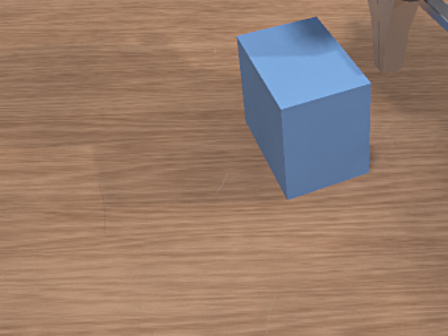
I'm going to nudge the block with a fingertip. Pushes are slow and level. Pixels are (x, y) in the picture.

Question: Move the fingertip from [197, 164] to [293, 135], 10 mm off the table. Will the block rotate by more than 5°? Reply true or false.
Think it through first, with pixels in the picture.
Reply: In the picture, it goes mostly right.
The center of mass is at [302, 104]. Projected to the push's height, it's at [303, 132].
The push's line passes through the center of mass.
Pushing right, through the center of mass, slides it with almost no turn.
Answer: false
